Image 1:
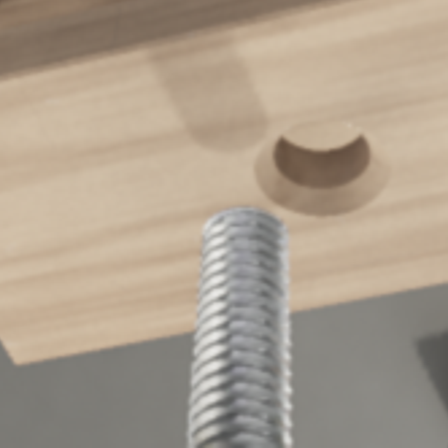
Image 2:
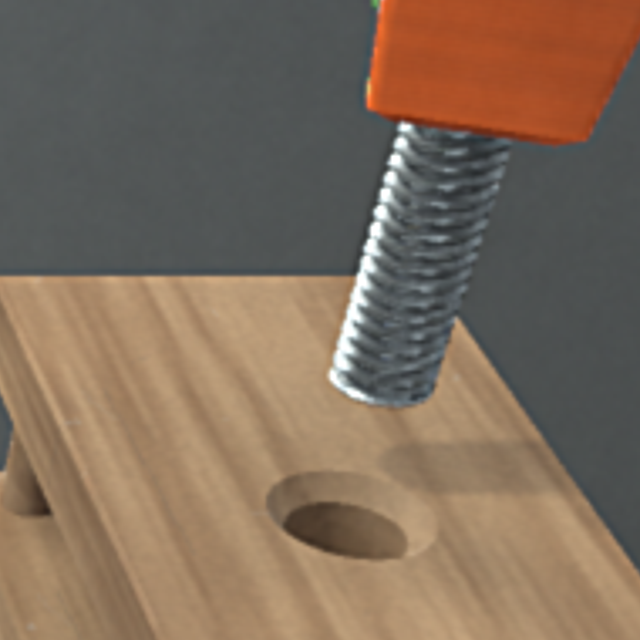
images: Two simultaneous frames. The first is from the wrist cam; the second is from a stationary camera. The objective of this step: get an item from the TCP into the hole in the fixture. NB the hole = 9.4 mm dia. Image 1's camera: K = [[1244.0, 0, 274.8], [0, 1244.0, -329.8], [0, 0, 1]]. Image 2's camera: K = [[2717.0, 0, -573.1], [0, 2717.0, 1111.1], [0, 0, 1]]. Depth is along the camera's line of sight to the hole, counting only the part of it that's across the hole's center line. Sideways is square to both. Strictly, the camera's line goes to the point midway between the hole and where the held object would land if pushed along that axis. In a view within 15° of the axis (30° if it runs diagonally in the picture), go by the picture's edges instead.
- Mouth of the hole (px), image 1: (322, 169)
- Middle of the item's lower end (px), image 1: (245, 233)
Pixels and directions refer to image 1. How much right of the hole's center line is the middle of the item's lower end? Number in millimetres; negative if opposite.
-7.0
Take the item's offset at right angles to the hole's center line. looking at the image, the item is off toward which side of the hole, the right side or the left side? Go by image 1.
the left side
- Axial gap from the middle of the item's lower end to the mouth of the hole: 7.3 mm
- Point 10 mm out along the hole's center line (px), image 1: (325, 263)
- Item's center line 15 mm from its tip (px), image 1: (240, 397)
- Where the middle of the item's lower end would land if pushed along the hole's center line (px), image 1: (248, 167)
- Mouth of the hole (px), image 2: (351, 514)
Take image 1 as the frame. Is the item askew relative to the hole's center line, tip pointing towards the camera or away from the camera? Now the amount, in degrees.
0°
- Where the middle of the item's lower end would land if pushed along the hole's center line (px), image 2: (355, 469)
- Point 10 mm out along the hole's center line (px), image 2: (387, 395)
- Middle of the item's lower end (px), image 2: (380, 385)
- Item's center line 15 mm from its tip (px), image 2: (437, 197)
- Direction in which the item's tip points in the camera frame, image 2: [-0.03, 0.72, 0.69]
